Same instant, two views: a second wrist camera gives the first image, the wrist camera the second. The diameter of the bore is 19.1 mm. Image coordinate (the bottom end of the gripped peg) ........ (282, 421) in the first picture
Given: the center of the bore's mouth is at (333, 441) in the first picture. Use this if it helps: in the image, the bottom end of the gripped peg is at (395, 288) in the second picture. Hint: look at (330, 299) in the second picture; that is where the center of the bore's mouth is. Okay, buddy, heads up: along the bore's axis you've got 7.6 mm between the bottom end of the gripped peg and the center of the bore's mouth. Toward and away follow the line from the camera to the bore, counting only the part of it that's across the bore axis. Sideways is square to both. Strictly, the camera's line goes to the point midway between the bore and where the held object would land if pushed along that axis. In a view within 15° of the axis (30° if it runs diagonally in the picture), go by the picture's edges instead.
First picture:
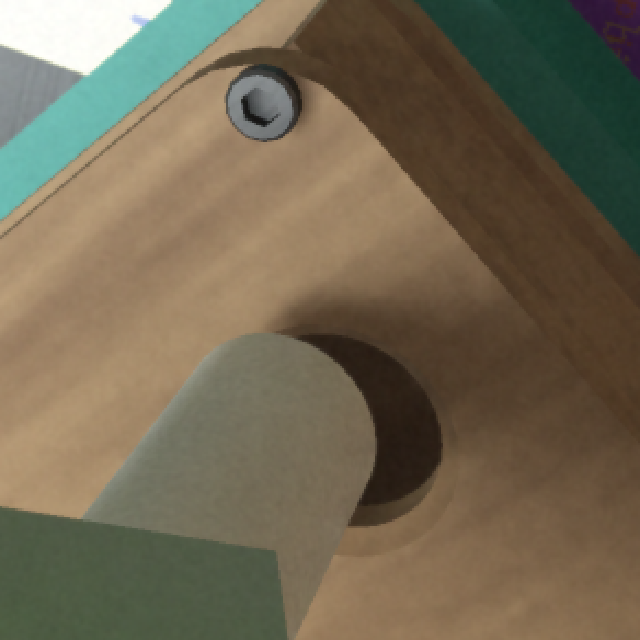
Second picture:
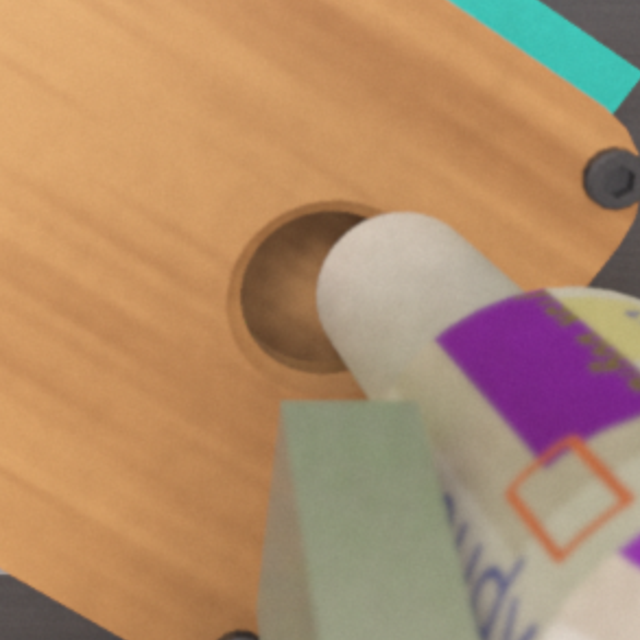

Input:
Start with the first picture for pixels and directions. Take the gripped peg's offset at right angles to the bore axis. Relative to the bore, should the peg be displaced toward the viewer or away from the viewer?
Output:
Away from the viewer

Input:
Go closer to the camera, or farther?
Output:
Farther.

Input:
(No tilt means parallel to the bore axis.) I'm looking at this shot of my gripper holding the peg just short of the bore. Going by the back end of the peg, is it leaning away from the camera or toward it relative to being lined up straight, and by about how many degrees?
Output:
Toward the camera, 2°

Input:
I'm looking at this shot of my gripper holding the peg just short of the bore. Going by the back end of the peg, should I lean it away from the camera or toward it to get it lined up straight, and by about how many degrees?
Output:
Away from the camera, 2°

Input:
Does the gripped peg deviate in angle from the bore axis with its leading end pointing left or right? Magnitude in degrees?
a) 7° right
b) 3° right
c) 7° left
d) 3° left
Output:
b

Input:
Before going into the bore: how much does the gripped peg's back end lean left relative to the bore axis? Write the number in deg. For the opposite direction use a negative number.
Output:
3
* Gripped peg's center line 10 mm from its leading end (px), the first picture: (246, 480)
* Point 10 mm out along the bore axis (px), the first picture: (307, 505)
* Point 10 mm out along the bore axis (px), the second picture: (349, 335)
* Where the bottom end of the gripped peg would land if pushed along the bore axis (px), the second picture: (378, 263)
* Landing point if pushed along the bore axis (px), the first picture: (303, 376)

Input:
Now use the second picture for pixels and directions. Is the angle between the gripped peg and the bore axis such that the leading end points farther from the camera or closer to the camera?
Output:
Farther

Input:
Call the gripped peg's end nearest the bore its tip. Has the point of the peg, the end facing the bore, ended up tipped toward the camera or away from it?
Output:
Away from it

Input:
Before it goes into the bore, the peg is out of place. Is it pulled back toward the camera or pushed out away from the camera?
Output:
Pulled back
